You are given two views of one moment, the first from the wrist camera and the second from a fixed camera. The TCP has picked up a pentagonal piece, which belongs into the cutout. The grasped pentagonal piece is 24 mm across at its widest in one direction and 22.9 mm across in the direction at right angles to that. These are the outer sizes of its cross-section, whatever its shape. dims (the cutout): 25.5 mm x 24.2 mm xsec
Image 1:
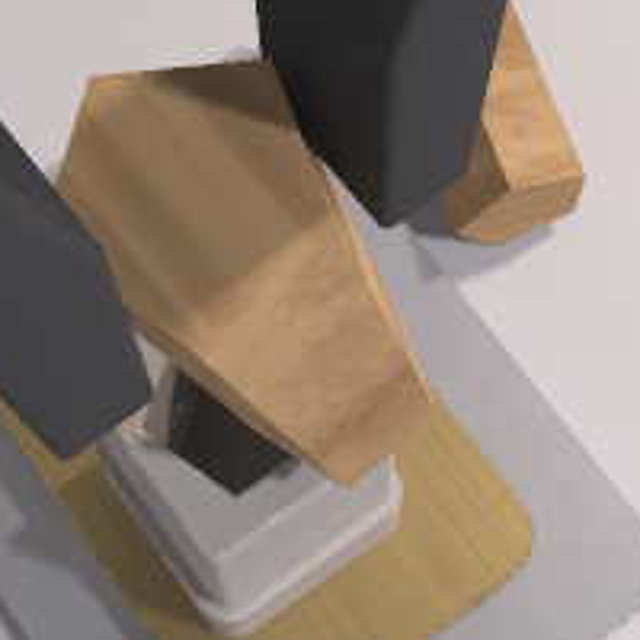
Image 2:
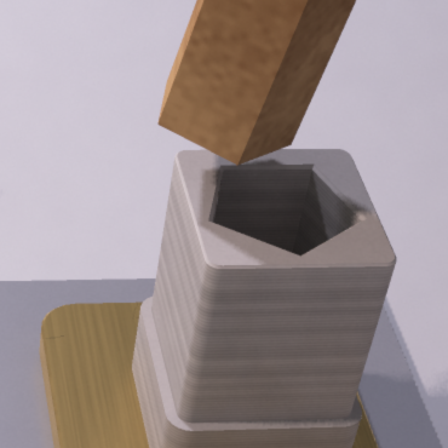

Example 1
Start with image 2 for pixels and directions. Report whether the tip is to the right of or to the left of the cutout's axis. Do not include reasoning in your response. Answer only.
left

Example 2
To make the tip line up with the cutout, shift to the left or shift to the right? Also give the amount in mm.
13 mm right

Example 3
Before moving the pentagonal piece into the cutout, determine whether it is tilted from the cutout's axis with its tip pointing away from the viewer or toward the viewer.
toward

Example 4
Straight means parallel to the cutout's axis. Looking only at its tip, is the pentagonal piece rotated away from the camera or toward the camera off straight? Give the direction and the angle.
Toward the camera, 4°

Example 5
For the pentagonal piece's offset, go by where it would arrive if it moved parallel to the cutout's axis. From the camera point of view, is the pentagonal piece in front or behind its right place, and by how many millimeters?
Behind, 7 mm

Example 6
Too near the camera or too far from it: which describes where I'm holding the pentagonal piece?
Too far from it.

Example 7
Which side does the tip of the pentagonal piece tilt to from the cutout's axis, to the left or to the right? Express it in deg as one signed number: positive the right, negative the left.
-11

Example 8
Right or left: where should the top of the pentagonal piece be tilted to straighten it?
left

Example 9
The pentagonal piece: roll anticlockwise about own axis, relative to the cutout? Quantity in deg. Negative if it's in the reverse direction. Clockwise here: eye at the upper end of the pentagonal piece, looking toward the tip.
2

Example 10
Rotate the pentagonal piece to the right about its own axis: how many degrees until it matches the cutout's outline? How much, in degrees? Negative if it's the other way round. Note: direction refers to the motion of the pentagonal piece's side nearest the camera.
-2
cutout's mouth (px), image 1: (236, 398)
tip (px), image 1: (343, 392)
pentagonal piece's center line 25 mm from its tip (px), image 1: (310, 350)
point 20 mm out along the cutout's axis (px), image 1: (227, 347)
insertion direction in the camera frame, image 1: [-0.02, 0.32, 0.95]
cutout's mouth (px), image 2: (282, 204)
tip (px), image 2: (220, 121)
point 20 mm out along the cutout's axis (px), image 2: (305, 100)
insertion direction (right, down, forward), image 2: [-0.05, 0.71, 0.71]
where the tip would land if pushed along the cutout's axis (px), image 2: (211, 169)
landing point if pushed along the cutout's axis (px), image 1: (343, 414)
